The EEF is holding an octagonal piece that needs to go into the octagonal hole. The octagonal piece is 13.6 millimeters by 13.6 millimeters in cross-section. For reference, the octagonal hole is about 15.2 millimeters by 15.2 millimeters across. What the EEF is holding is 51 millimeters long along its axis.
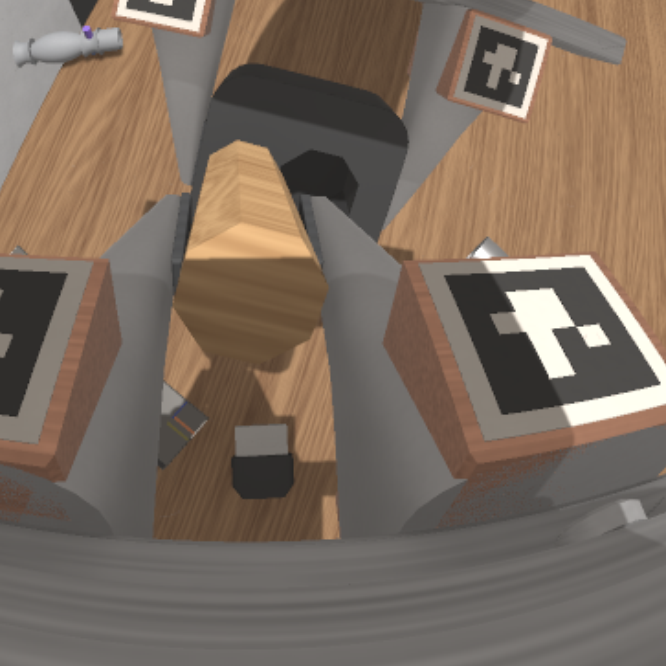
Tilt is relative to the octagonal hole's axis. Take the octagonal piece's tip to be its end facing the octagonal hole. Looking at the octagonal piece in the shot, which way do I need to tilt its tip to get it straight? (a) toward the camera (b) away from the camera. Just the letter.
a

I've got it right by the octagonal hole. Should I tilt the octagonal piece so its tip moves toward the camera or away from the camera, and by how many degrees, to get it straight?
Tip toward the camera, 7°

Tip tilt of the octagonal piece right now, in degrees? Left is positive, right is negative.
+5°

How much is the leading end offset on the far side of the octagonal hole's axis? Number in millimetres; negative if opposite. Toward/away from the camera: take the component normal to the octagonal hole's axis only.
-2.7
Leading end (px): (242, 180)
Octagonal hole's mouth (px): (315, 190)
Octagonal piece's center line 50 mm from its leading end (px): (250, 291)
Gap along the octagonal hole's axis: 3.9 mm
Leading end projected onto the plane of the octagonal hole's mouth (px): (243, 173)
